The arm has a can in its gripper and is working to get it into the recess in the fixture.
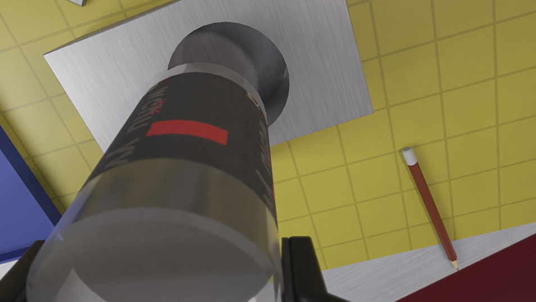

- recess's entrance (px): [228, 85]
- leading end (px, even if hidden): [204, 122]
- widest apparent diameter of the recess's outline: 124 px
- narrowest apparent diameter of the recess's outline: 117 px
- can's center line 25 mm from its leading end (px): [199, 144]
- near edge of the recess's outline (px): [246, 25]
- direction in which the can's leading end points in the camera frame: [-0.05, -0.47, 0.88]
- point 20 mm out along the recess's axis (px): [225, 97]
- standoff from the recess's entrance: 18.6 mm
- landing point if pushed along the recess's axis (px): [209, 109]
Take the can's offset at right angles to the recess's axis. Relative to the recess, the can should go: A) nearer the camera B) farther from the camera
A
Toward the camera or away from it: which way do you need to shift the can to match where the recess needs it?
Toward
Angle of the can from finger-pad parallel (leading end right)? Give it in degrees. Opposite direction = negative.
-2
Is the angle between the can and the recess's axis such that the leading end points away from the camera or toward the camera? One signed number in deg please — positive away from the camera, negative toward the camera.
0
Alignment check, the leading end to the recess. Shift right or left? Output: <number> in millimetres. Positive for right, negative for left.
6.4
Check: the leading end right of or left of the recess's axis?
left
